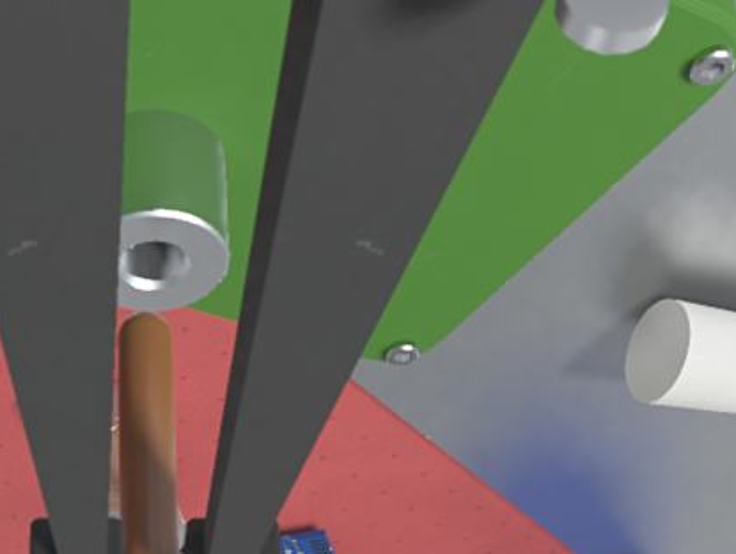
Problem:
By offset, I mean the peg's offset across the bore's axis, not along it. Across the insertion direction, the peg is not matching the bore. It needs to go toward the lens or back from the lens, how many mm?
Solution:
Back from the lens, 3 mm.
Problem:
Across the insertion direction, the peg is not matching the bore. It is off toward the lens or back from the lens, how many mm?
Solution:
Toward the lens, 3 mm.
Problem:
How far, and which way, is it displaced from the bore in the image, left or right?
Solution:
1 mm left
